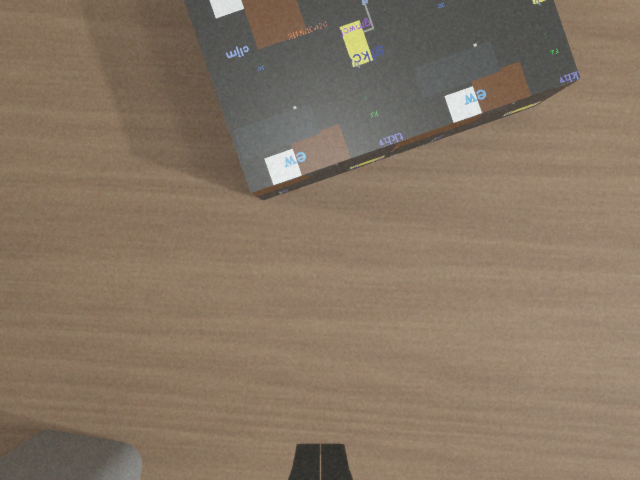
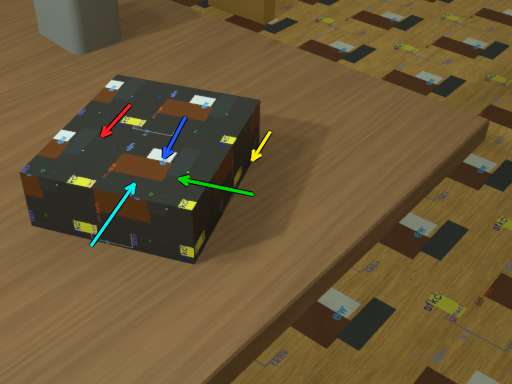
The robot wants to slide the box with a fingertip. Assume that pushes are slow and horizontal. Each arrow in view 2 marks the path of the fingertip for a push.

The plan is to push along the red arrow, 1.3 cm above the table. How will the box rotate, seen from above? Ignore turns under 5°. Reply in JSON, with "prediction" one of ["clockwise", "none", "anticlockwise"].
{"prediction": "anticlockwise"}
